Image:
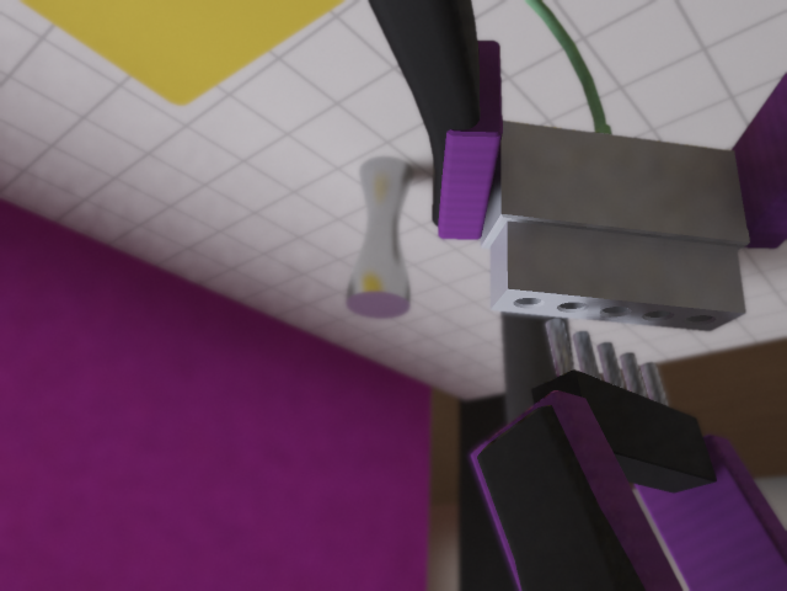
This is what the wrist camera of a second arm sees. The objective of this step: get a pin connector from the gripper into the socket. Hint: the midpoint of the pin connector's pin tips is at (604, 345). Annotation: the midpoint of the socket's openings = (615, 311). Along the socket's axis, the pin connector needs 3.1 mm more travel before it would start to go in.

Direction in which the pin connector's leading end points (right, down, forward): [-0.07, -0.85, 0.51]
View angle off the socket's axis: 70.6°
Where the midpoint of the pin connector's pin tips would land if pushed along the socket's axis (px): (603, 329)
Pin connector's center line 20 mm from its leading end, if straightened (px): (611, 451)

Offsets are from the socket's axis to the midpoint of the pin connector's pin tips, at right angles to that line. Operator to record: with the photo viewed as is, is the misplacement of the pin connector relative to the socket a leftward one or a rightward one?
Leftward

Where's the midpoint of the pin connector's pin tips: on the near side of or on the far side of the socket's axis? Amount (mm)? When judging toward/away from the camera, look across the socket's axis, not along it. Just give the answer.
Far side, 10.1 mm

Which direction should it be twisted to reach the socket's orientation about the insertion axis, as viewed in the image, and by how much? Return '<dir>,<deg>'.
counterclockwise,34.0

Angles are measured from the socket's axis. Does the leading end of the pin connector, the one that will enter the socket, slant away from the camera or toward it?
away

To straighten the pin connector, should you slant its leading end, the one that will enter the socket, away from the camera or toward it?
toward

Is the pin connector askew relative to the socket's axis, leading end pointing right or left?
Left

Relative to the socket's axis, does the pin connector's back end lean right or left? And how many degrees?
Right, 10.1°
